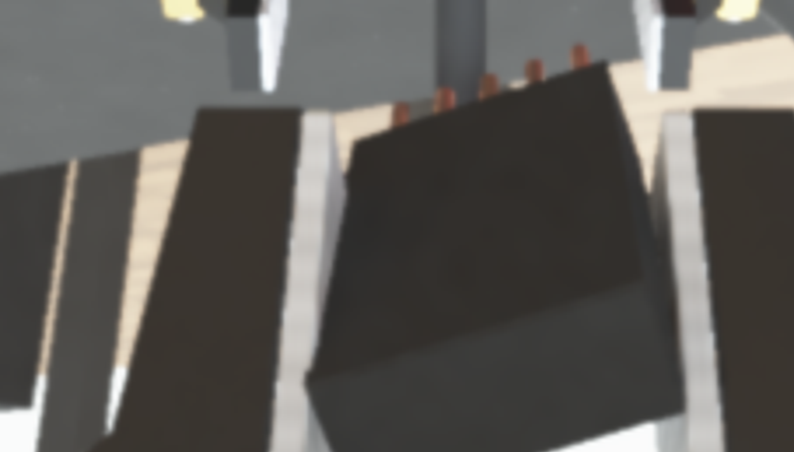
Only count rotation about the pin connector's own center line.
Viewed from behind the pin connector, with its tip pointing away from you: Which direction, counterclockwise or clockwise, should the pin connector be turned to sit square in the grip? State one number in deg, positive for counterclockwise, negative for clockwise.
-18.9

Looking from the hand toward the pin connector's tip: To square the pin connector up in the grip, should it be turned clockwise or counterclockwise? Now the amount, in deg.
clockwise, 18.9°
